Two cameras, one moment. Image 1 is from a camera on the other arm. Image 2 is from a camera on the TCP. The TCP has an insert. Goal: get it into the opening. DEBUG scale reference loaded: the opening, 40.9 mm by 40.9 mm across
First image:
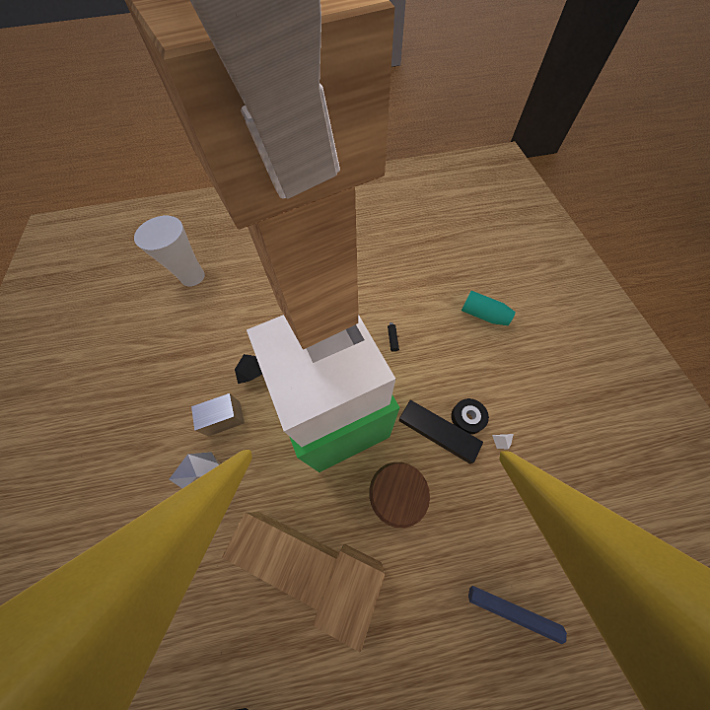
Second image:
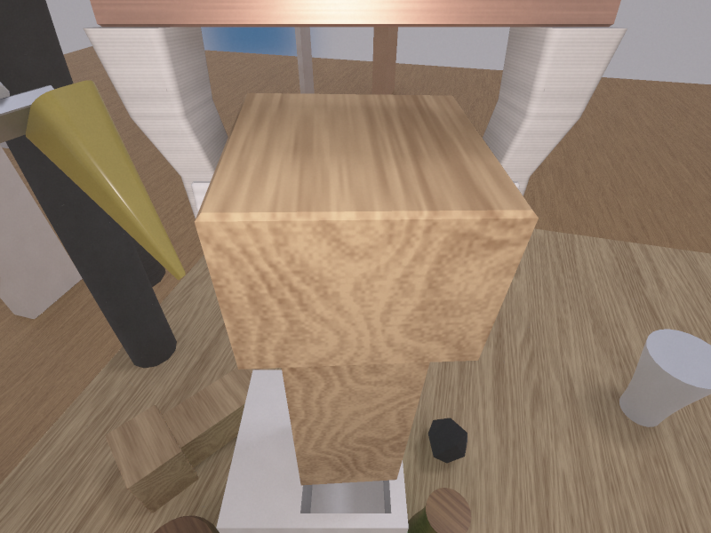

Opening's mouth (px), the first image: (328, 329)
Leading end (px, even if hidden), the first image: (318, 315)
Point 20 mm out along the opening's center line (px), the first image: (324, 314)
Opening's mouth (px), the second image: (346, 466)
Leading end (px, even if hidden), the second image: (346, 436)
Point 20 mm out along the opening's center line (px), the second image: (345, 447)
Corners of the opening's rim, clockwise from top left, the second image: (308, 426), (386, 426), (391, 513), (300, 513)
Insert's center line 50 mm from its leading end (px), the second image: (349, 376)
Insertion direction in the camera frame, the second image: [0.00, 0.76, 0.65]
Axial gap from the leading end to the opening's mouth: 0.0216 m
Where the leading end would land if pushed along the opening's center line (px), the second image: (347, 456)
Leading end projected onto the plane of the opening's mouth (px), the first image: (322, 331)

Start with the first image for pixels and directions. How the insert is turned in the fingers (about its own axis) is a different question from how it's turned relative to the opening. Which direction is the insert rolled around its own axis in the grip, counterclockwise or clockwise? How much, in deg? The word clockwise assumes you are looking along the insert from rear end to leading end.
Counterclockwise, 3.8°

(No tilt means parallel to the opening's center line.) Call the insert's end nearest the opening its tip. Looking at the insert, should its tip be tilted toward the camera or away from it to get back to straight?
away

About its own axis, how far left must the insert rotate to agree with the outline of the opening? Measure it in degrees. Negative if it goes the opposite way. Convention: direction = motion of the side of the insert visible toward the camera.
3.8

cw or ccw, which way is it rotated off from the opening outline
ccw

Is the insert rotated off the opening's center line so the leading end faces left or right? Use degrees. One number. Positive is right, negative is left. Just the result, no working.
-1.1

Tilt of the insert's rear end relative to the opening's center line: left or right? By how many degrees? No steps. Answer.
Right, 1.1°

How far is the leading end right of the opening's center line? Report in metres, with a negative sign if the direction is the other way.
-0.0045

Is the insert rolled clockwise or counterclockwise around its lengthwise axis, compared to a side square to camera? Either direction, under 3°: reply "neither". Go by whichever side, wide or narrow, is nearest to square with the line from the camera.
Counterclockwise

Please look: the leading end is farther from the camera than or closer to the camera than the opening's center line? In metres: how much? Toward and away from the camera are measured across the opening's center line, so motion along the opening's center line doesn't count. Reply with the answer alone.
Closer, 0.0006 m

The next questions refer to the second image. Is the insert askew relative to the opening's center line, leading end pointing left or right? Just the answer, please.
Left

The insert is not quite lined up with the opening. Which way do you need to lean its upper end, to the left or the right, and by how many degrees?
To the left, 1.9°
